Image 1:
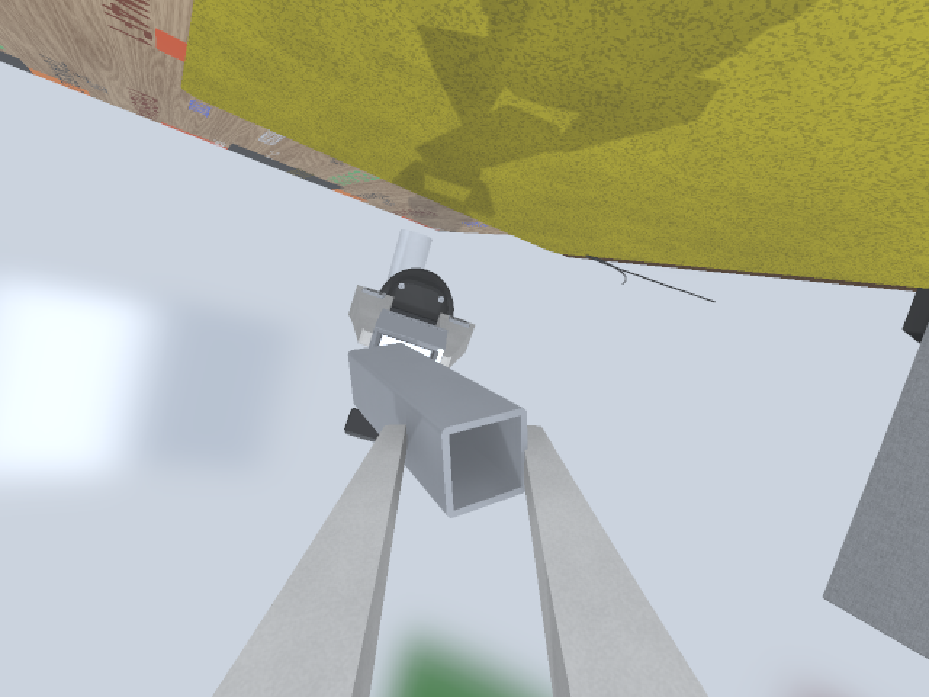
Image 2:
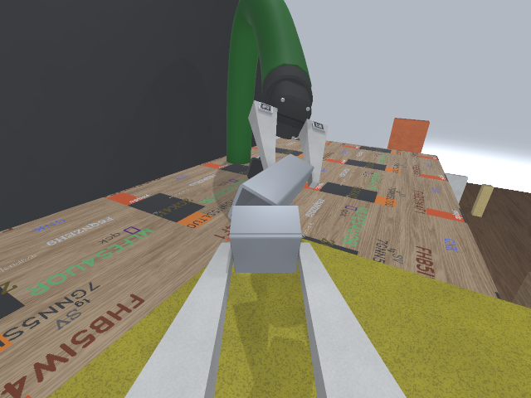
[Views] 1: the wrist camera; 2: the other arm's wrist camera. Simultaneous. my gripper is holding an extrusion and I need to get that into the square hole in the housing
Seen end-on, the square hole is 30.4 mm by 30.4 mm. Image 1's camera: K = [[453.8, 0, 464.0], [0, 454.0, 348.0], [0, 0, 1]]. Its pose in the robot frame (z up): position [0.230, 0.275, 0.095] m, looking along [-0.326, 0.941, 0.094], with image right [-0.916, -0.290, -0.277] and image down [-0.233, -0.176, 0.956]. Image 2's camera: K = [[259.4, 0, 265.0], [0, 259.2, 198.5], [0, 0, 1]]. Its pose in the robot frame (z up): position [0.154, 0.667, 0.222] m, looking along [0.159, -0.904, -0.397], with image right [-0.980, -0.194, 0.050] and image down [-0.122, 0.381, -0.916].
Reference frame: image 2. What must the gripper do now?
Swing the extrusion's tail end 23° left and 24° to the near side, pivoting on its tip. Turn it 19° clockwise, as seen from its tail end. Shift the extrusion 9.6 mm right and 0.5 mm to the near side. Then push it straight in.
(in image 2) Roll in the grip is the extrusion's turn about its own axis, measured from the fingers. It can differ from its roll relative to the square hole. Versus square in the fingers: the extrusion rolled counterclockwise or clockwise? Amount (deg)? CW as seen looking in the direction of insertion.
4° counterclockwise
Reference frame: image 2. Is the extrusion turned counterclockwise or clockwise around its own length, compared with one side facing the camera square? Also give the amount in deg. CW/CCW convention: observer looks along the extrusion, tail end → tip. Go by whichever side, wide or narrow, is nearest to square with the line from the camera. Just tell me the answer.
20° clockwise
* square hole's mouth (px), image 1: [400, 367]
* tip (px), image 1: [379, 373]
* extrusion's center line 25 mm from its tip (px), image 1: [394, 386]
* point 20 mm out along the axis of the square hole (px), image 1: [394, 387]
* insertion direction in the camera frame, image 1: [0.03, -0.48, 0.88]
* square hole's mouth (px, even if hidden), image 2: [265, 225]
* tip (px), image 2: [251, 211]
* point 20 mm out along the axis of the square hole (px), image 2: [265, 202]
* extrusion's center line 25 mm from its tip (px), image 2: [265, 199]
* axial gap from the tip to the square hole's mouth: 12.1 mm
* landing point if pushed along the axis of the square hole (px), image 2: [250, 225]
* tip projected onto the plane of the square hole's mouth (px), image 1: [383, 362]
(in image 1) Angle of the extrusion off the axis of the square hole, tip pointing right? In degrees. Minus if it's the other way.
-22
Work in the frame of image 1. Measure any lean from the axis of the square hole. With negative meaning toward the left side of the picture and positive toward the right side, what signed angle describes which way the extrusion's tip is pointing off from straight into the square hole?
-22°
